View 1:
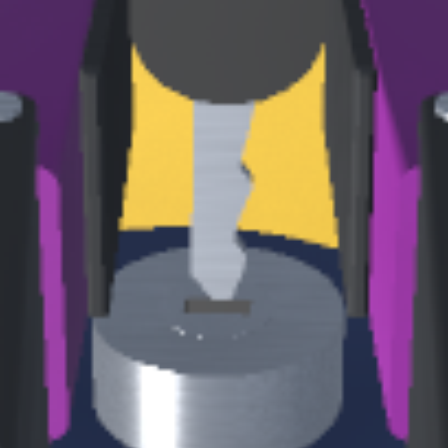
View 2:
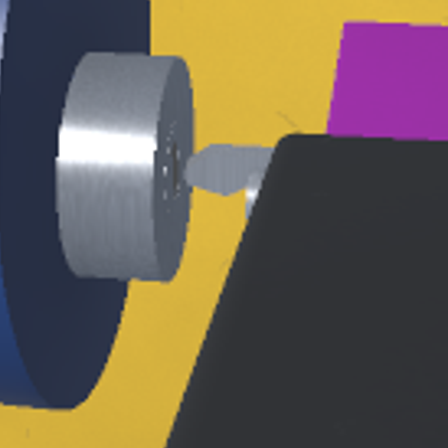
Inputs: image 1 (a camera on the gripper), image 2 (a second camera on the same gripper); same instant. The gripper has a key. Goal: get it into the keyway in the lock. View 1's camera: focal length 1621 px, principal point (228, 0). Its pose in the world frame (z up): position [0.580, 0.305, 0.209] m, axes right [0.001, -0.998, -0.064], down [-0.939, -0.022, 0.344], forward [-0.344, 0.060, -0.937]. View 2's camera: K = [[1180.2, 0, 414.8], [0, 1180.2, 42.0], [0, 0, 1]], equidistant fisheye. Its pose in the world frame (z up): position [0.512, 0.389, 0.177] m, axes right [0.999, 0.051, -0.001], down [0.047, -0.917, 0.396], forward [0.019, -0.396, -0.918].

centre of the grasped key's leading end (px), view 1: (221, 293)
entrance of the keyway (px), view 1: (217, 306)
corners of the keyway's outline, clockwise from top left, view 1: (185, 298), (251, 300), (250, 314), (183, 312)
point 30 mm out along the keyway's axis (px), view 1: (217, 58)
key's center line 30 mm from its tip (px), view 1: (227, 41)
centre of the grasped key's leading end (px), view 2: (186, 170)
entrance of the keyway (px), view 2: (175, 169)
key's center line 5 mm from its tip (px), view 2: (226, 173)
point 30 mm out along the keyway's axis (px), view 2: (418, 182)
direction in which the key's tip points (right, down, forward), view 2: [-1.00, -0.05, -0.06]
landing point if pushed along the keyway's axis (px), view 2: (176, 170)
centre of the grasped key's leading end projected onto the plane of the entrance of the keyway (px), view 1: (221, 304)
